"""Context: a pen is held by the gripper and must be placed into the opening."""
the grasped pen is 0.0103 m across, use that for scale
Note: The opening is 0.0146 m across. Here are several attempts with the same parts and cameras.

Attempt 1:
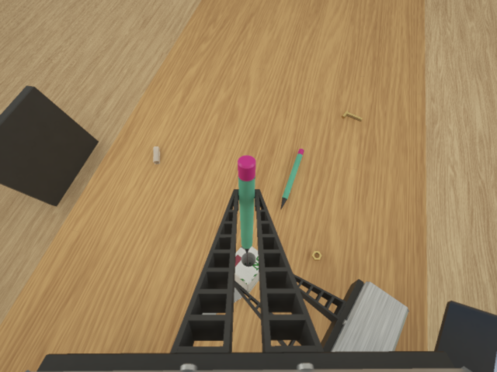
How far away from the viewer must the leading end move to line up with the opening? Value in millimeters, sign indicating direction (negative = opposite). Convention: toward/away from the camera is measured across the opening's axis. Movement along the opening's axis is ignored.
-5.6
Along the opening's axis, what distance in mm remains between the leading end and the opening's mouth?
Hard to tell at this size: about 0 to 16 mm. A closer look would help.

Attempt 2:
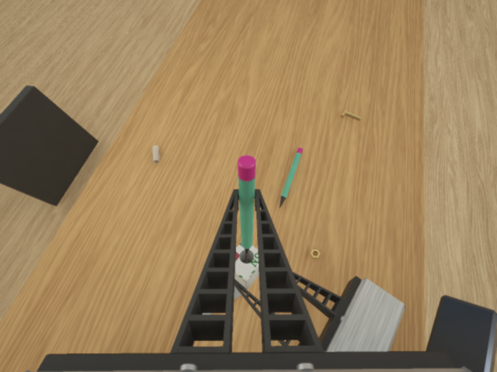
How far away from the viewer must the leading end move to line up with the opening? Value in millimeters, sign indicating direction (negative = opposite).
-2.5
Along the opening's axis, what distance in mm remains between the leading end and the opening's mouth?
Hard to tell at this size: about 0 to 16 mm. A closer look would help.

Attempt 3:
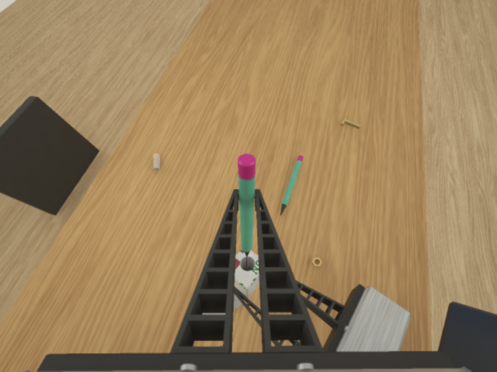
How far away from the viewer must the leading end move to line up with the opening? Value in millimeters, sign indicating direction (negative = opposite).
-5.9
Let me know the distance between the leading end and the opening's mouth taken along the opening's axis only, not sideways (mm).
2.9 mm

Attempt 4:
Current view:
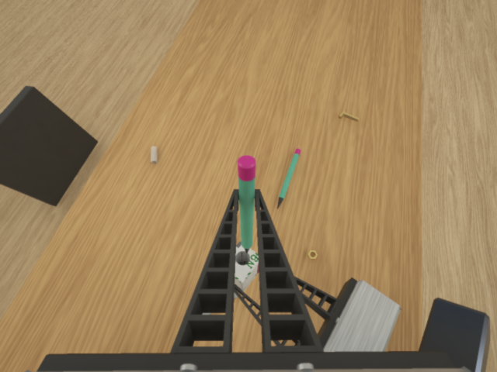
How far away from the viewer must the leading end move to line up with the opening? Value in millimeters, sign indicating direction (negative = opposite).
-3.5
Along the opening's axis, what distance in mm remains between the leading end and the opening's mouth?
Hard to tell at this size: about 0 to 18 mm. A closer look would help.

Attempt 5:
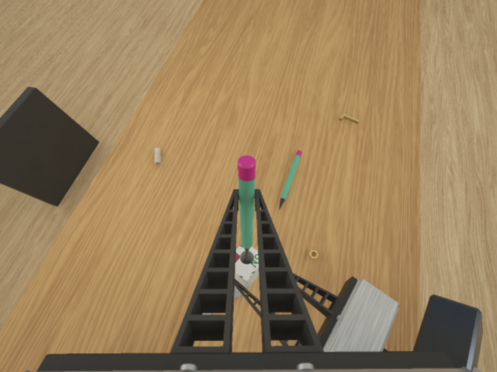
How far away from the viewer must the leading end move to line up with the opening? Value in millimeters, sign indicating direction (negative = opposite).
0.0
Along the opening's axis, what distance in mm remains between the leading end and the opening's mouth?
Hard to tell at this size: about 0 to 26 mm. A closer look would help.

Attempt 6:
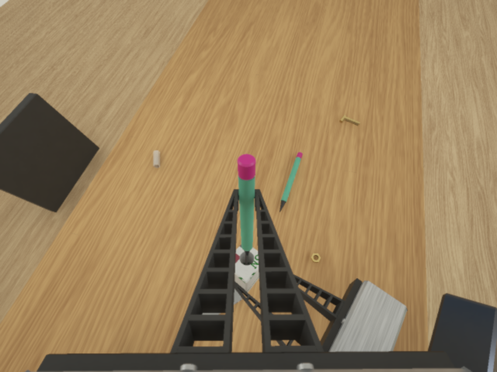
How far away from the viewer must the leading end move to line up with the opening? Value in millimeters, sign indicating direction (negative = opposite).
-1.3
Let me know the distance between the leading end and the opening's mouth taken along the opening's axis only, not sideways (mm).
3.1 mm

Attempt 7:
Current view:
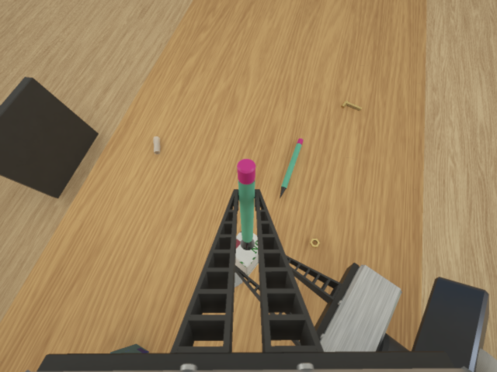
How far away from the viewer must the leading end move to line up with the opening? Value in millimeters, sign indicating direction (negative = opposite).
1.6
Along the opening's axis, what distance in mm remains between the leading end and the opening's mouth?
Hard to tell at this size: about 0 to 14 mm. A closer look would help.

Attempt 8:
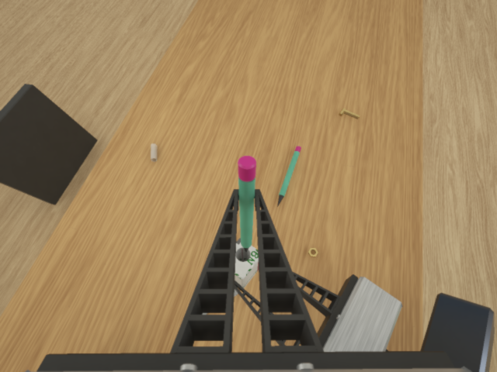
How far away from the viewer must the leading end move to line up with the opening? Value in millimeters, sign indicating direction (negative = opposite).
-2.6
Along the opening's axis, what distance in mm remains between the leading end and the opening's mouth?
Hard to tell at this size: about 0 to 14 mm. A closer look would help.
